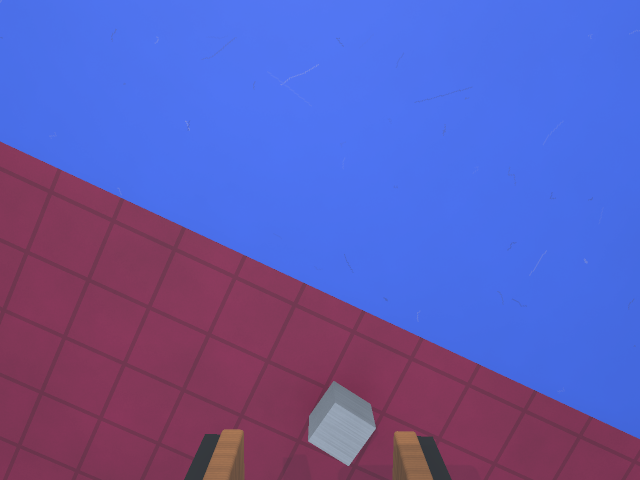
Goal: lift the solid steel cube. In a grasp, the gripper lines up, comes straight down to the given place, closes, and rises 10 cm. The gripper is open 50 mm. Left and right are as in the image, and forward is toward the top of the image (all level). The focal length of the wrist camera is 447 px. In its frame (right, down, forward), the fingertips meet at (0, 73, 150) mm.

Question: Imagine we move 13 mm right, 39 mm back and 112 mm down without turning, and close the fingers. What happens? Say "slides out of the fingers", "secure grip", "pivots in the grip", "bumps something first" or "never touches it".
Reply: secure grip

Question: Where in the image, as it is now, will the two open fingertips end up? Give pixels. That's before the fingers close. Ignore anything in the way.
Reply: (300, 403) and (384, 404)

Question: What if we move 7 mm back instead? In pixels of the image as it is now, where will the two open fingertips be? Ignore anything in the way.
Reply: (244, 477) and (392, 479)

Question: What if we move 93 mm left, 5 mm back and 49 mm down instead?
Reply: (54, 401) and (166, 402)

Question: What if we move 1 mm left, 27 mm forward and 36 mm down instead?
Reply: (256, 343) and (378, 344)

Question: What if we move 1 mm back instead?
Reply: (244, 460) and (392, 461)
